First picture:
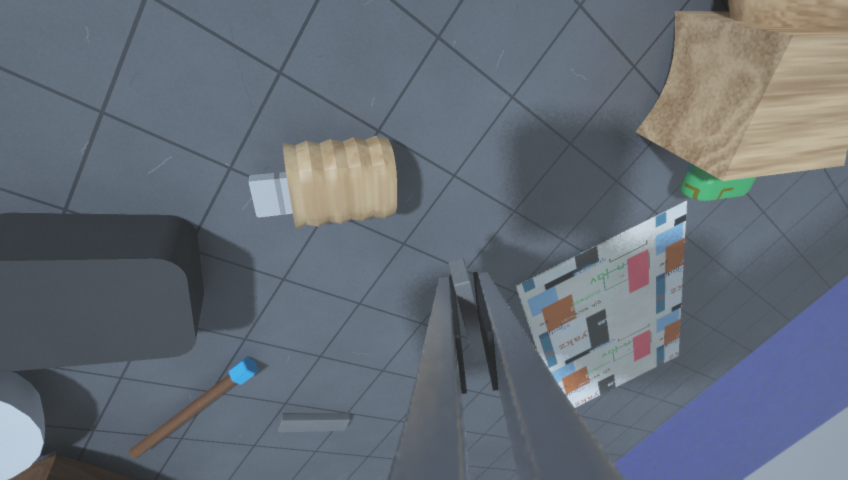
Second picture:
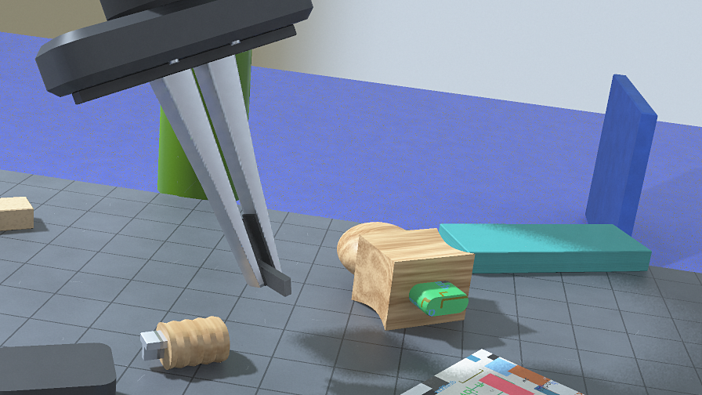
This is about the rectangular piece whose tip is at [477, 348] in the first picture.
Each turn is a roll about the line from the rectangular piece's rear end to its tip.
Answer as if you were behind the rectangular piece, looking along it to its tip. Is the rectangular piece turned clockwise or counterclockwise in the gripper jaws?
Counterclockwise
